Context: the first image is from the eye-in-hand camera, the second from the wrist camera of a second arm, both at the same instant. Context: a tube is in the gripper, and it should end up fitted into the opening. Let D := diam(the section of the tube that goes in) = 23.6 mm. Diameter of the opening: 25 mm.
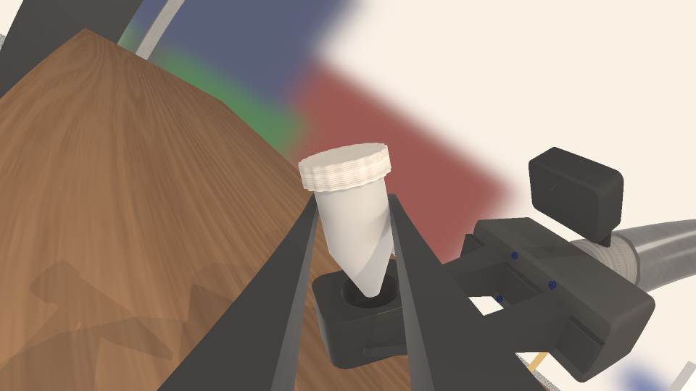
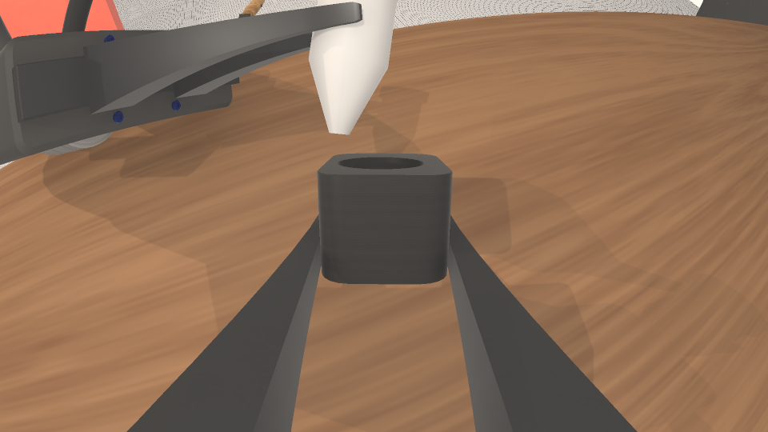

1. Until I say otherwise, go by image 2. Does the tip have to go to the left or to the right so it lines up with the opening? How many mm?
12.1 mm right
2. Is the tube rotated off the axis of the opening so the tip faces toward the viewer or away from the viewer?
Toward
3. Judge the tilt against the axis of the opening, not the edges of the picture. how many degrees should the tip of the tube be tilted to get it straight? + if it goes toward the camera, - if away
-4°
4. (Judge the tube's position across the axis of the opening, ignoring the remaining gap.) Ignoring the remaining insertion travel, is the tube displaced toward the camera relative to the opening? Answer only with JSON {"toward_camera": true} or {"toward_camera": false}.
{"toward_camera": false}
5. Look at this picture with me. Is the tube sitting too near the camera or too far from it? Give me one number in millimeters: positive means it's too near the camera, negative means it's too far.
-4.0 mm
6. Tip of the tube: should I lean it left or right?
Right.
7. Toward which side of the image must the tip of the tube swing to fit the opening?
Right
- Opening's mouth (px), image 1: (370, 288)
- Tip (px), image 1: (371, 292)
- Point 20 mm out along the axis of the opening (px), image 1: (367, 249)
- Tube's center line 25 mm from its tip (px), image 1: (359, 234)
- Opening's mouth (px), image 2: (380, 162)
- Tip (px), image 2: (339, 133)
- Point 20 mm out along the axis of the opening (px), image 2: (381, 92)
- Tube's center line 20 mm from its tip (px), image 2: (347, 67)
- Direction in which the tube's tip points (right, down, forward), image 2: [-0.12, 0.97, 0.19]
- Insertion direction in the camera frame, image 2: [0.00, 0.96, 0.28]
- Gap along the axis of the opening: 8.1 mm
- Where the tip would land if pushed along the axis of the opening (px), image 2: (339, 161)
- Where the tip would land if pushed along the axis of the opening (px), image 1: (372, 308)
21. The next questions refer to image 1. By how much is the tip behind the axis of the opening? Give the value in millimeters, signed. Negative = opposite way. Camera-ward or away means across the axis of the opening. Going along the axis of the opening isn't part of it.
-12.7
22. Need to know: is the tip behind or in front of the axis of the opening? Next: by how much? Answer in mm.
12.7 mm in front
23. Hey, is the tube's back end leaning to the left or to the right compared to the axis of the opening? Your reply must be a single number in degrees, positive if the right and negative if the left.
-7
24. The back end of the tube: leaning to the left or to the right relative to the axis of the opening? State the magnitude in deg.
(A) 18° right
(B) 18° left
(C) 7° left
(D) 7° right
C
